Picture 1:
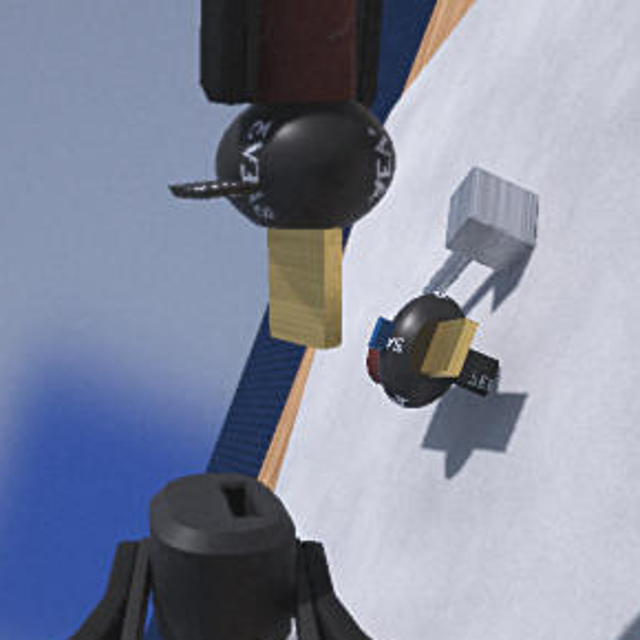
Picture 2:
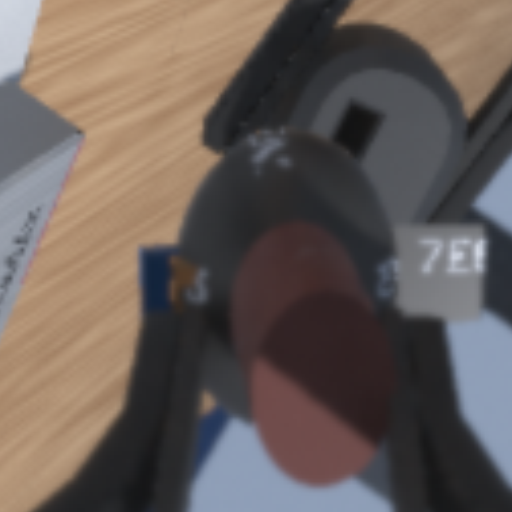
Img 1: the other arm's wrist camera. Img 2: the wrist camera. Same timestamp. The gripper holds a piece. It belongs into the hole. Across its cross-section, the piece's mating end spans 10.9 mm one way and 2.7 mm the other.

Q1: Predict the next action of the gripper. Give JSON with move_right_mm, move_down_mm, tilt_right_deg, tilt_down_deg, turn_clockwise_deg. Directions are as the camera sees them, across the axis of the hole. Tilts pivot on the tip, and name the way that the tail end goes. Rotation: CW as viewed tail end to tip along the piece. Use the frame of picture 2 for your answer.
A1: {"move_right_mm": 9.4, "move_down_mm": 0.7, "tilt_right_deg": -3, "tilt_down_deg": -1, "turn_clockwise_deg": 26}
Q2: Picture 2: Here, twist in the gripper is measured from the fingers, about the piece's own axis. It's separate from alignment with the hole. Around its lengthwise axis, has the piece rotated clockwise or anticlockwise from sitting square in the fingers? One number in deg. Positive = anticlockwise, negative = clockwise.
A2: 0
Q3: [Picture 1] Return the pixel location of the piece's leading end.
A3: (304, 341)
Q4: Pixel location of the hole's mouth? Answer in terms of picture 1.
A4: (240, 498)
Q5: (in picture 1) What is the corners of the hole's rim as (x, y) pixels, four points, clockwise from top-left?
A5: (221, 484), (244, 482), (261, 514), (236, 515)
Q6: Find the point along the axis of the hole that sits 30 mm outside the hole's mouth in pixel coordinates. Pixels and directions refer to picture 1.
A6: (243, 262)
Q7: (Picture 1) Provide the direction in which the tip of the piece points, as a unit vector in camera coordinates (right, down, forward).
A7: [0.05, 0.91, 0.41]
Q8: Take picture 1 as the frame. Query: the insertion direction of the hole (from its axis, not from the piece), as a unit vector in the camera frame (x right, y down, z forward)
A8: [0.00, 0.92, 0.39]
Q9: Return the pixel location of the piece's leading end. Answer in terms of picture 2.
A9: (258, 206)
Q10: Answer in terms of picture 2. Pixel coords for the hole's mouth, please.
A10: (340, 159)
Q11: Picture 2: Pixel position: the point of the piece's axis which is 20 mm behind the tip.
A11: (283, 278)
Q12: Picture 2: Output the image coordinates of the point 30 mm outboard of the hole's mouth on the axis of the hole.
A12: (374, 244)
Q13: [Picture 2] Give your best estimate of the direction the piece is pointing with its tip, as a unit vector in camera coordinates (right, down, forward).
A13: [-0.14, -0.31, 0.94]
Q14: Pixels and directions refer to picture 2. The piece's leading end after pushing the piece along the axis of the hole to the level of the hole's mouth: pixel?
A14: (247, 154)
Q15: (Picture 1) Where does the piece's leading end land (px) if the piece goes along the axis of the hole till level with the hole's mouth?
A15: (299, 485)
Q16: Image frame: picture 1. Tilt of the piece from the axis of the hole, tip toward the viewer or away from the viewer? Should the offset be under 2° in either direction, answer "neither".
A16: neither
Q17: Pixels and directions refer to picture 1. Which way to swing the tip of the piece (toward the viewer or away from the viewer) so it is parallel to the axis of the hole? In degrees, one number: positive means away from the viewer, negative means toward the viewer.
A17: -1
